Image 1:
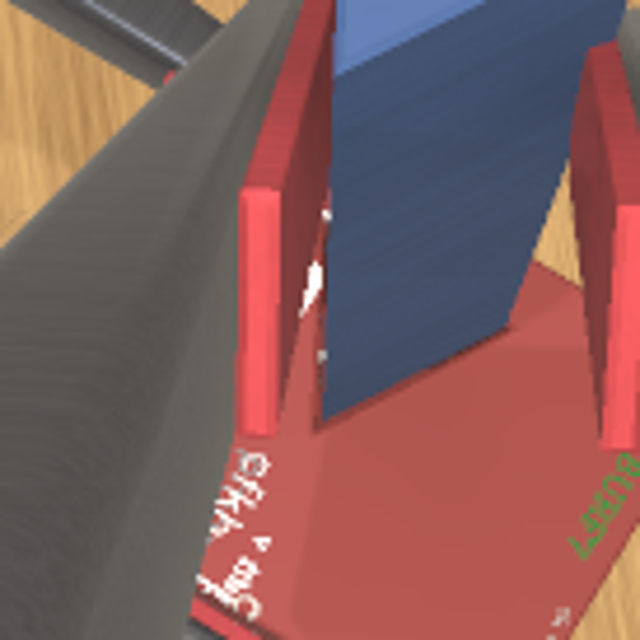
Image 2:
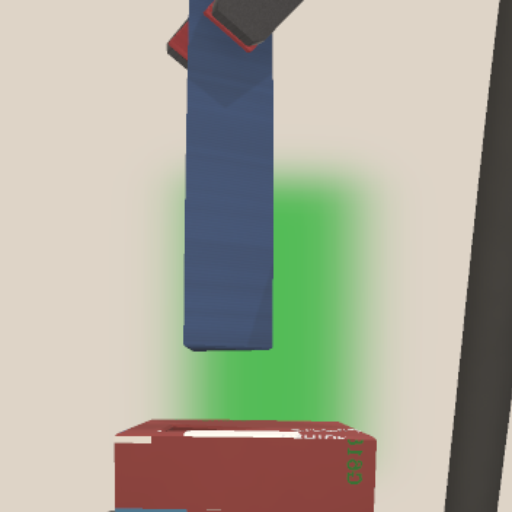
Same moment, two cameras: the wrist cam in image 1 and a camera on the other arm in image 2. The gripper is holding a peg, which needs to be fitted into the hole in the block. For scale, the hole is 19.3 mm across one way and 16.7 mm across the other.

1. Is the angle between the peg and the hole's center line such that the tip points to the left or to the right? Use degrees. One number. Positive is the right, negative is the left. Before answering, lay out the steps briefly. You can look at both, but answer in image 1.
Tip at (386, 323)
50 mm back along its center line: (412, 145)
If it were straight, that would be at (412, 145)
The difference has a component of 0.1 px to the left
At about 16.44 px/mm, that's 0.1 / 16.44 = 0.0 mm
Its tail end leans asin(0.0 / 50) = 0° that way
Answer: 0
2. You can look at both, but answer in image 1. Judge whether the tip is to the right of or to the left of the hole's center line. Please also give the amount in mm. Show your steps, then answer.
Tip at (386, 323), hole at (383, 323)
Gap along the axis ≈ 13.5 mm
Pushed straight in, it lands at (381, 356)
Its miss has a component of 2.4 px to the left
Scale that way ≈ 11.43 px/mm
Offset = 2.4 / 11.43 = 0.2 mm
Answer: left, 0.2 mm
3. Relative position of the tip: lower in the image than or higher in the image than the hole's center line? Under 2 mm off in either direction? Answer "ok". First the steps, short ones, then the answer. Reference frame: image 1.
Tip at (386, 323), hole at (383, 323)
Gap along the axis ≈ 13.5 mm
Pushed straight in, it lands at (381, 356)
Its miss has a component of 33.2 px toward the bottom of the picture
Scale that way ≈ 11.14 px/mm
Offset = 33.2 / 11.14 = 3.0 mm
Answer: lower
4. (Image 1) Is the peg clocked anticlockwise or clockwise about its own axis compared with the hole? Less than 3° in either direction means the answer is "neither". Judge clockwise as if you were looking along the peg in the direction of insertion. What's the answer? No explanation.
neither
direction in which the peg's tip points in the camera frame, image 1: [-0.03, 0.35, 0.94]
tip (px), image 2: (215, 349)
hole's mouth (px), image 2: (199, 427)
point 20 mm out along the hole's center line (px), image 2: (200, 311)
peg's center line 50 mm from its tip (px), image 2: (218, 81)
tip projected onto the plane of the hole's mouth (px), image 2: (215, 427)
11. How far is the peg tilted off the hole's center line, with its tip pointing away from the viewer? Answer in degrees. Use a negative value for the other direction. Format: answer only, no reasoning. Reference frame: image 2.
0
